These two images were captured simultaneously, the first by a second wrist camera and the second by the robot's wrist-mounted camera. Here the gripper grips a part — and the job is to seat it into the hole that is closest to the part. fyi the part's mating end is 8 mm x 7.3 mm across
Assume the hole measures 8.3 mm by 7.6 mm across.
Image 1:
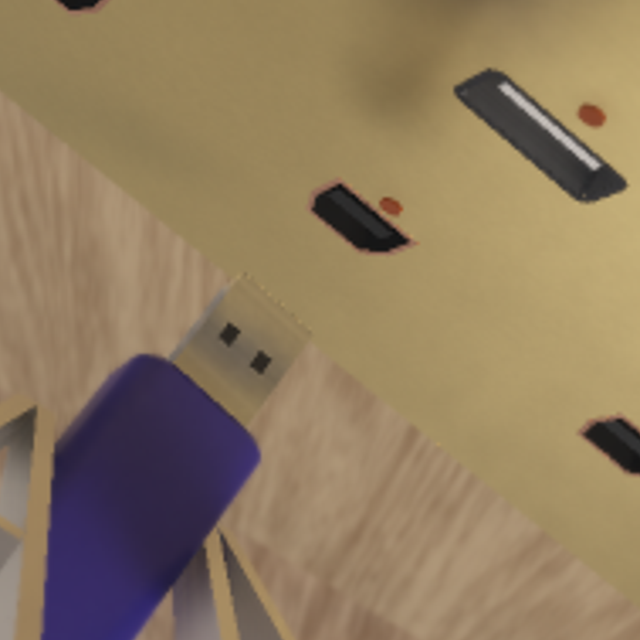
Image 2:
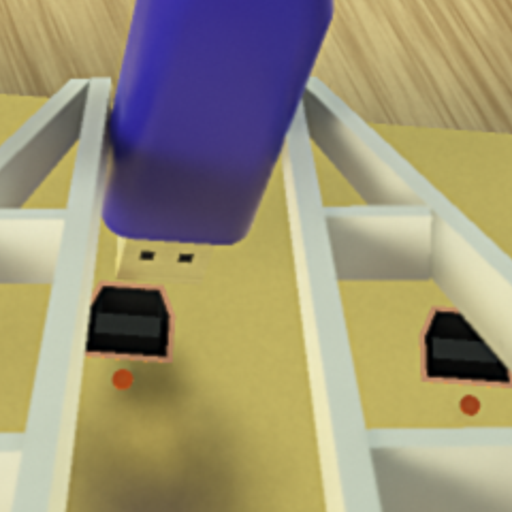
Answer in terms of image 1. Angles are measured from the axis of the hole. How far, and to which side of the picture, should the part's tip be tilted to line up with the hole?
3.5° to the left
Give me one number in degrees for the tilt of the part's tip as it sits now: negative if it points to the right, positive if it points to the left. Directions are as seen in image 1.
-3.5°
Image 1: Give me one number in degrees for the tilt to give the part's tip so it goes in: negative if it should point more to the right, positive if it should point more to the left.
+3.5°
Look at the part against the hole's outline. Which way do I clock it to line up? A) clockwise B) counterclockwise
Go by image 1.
A
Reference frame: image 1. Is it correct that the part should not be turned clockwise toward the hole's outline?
No
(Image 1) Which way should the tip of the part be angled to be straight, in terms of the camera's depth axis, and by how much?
Toward the camera, 8.3°
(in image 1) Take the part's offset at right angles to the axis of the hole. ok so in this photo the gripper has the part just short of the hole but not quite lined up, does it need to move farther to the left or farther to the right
farther to the right
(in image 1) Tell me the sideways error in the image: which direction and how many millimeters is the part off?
Left, 2.6 mm
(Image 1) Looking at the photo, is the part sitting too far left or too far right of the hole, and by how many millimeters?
Too far left, 2.6 mm
